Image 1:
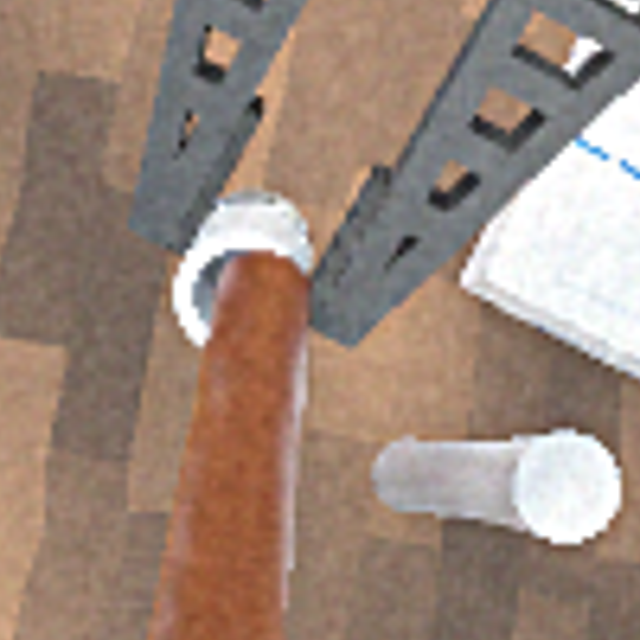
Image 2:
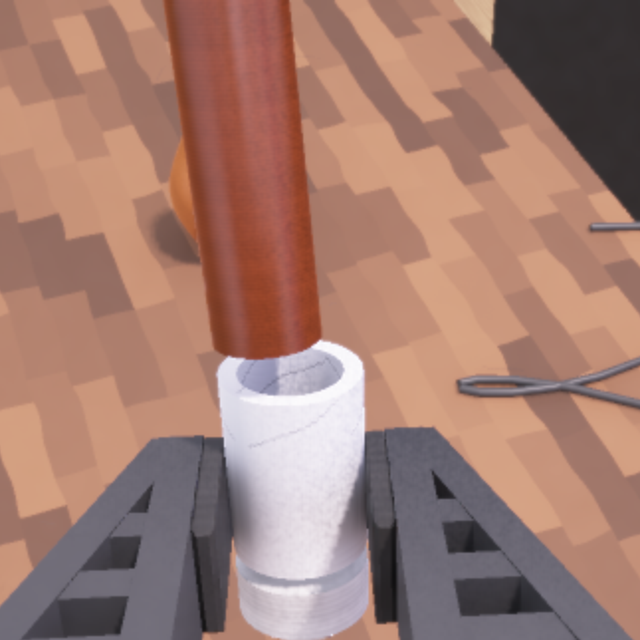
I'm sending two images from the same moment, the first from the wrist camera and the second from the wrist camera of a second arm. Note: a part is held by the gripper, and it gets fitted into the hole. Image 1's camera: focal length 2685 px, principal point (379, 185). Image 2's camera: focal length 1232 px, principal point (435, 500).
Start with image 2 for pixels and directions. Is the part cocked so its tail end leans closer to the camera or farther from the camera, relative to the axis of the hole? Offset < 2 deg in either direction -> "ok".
Farther

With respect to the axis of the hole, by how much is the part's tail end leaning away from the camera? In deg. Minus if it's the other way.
5

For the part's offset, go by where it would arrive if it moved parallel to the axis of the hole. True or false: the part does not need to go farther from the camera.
False

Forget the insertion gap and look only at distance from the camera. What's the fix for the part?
Move it away from the camera.

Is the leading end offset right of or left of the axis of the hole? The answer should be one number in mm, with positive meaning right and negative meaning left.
-2

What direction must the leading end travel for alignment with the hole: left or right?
Right
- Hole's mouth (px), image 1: (240, 295)
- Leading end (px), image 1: (263, 295)
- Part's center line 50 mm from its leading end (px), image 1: (232, 518)
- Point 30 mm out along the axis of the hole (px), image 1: (219, 376)
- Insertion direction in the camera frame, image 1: [0.00, -0.17, 0.99]
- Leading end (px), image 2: (267, 338)
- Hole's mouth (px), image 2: (290, 370)
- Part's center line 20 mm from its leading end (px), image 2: (233, 57)
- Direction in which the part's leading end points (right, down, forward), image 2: [0.05, 0.88, 0.48]
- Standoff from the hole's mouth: 4 mm
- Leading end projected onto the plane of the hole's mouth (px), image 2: (270, 382)
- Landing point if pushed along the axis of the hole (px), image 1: (264, 286)
